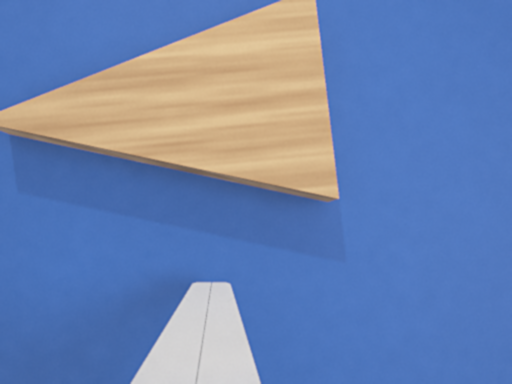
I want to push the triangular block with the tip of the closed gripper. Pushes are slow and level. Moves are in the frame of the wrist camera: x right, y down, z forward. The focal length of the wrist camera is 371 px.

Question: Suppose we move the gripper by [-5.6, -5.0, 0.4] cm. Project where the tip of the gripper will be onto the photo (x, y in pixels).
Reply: [13, 106]

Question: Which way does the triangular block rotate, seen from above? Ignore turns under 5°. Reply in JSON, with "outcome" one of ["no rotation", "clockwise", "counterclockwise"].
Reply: {"outcome": "clockwise"}

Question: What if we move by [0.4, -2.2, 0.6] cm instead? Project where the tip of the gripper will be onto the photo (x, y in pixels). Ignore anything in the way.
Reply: [230, 206]
